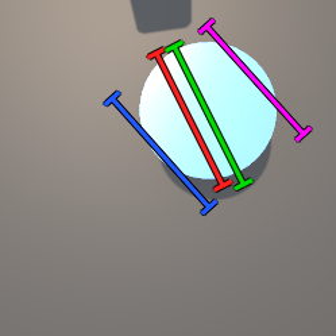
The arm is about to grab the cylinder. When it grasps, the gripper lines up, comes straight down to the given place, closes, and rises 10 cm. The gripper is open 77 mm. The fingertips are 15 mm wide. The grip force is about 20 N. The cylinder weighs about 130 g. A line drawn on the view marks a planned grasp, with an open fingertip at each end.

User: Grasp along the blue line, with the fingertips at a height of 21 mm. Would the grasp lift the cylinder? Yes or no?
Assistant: No
